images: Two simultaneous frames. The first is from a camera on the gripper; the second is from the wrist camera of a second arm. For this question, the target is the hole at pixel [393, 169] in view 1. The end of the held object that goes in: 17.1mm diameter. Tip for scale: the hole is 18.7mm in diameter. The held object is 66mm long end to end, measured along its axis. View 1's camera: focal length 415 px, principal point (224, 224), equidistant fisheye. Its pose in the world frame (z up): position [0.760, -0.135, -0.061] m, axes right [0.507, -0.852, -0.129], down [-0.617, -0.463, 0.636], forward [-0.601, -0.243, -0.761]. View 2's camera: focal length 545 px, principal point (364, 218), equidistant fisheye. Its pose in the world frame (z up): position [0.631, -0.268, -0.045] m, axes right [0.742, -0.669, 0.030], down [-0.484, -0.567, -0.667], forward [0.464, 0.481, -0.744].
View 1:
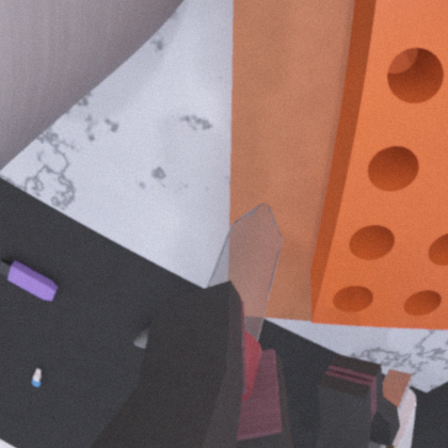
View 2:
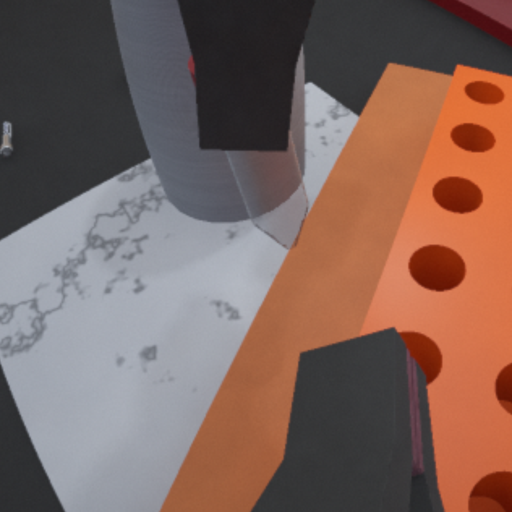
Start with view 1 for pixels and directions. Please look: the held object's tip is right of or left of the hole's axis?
Left

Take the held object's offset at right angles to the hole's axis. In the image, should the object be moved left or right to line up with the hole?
Right

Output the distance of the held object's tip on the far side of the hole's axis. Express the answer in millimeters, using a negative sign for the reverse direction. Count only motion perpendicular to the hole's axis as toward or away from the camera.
1.6

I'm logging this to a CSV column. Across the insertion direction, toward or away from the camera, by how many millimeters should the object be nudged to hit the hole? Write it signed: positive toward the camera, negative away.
1.6

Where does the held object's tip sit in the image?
(264, 207)

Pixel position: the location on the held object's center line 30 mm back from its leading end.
(244, 272)

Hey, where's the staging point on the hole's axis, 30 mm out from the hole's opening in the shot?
(413, 224)

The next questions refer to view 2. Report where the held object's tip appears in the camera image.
(290, 243)

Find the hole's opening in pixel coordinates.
(437, 267)

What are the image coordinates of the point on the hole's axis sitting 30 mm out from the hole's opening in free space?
(451, 202)

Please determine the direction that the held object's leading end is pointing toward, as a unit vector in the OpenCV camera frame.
[0.11, 0.67, 0.73]

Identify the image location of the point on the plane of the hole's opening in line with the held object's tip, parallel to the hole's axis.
(292, 264)

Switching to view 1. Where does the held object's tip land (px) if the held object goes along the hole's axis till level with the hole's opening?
(266, 190)
